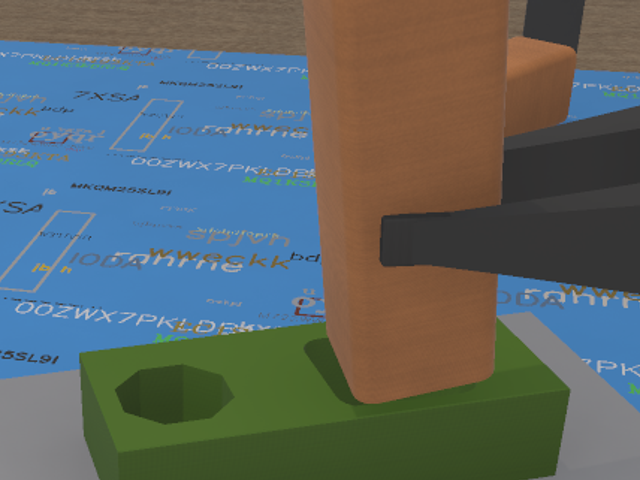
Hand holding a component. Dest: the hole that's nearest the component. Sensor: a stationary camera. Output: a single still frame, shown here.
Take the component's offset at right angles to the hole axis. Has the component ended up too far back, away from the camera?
No
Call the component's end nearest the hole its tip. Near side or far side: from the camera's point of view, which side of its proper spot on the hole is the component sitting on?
Near side
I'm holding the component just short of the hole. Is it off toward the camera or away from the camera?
It's off toward the camera.
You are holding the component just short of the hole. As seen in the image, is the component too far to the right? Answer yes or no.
Yes
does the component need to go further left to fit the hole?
yes
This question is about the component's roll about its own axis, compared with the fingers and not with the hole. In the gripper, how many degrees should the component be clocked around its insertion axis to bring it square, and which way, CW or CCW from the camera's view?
6° CW
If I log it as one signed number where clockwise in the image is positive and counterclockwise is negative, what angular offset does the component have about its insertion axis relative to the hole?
5°
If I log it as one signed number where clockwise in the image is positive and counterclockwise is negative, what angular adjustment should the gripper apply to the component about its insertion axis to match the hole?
-5°
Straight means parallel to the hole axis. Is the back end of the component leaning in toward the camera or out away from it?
toward
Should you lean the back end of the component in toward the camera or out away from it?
away
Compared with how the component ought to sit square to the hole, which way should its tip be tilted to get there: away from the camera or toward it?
Toward it
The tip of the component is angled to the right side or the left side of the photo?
It is angled to the right side.
